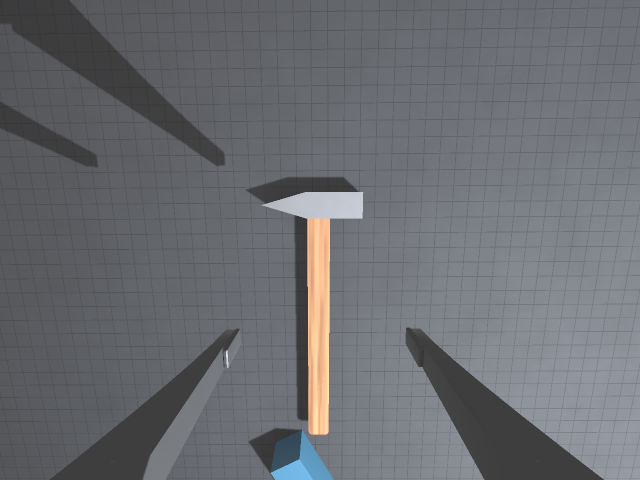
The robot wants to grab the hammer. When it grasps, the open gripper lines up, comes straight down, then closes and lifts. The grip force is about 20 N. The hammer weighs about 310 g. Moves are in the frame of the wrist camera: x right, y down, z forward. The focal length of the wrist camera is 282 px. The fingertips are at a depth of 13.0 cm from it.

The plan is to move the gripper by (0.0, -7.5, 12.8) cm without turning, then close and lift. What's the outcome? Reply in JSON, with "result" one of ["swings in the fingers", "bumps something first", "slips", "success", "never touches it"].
{"result": "bumps something first"}
